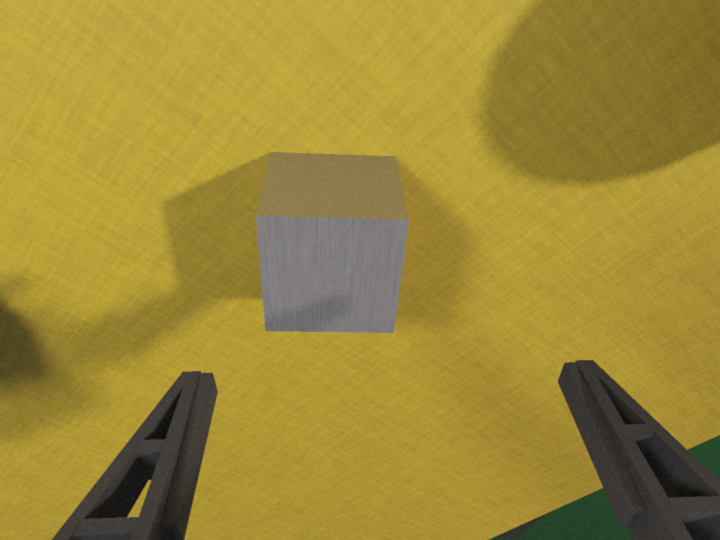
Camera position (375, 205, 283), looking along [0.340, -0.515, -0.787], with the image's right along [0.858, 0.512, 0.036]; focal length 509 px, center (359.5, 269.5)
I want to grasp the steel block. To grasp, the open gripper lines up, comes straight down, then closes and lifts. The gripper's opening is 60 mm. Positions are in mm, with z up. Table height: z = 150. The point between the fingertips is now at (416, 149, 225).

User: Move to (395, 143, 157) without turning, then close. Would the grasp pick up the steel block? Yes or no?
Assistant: No

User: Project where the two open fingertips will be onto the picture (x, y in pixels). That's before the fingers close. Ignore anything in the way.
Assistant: (177, 171) and (399, 167)

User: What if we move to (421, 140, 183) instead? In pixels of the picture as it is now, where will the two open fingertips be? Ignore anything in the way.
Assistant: (250, 274) and (489, 268)

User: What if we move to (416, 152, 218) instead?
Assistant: (228, 342) and (558, 333)

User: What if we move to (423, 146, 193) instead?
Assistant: (265, 289) and (524, 282)
